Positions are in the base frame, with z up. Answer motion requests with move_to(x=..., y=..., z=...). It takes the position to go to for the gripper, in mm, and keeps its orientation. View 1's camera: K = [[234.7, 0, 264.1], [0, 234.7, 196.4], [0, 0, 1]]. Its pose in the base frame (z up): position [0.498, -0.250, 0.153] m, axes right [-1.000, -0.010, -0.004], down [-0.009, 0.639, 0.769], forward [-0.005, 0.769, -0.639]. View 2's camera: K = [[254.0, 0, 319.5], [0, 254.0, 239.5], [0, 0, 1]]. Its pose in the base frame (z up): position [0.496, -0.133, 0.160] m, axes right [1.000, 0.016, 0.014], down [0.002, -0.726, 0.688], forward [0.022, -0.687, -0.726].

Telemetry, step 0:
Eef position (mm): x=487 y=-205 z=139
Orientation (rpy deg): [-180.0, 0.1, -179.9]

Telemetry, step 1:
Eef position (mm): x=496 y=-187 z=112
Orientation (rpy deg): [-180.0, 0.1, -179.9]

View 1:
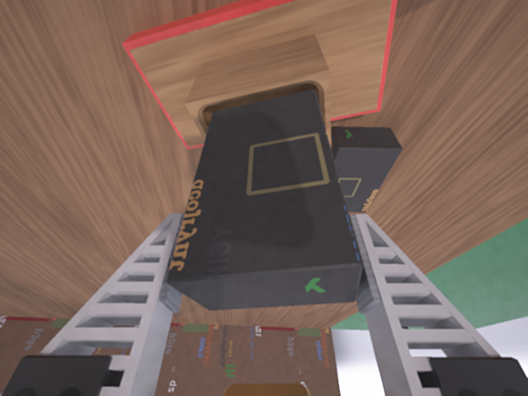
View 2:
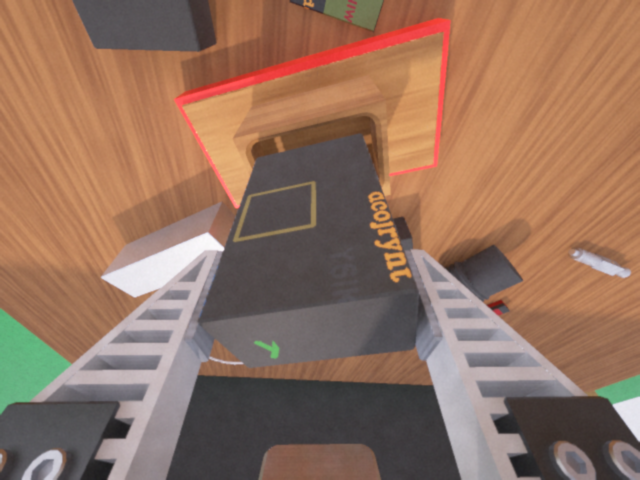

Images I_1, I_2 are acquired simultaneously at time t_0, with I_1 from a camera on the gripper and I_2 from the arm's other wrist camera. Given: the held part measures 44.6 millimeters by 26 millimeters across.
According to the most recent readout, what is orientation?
[-180.0, 0.1, -179.9]
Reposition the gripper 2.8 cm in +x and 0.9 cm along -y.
move_to(x=524, y=-196, z=112)
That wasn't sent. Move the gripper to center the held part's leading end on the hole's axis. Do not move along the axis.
move_to(x=497, y=-185, z=112)
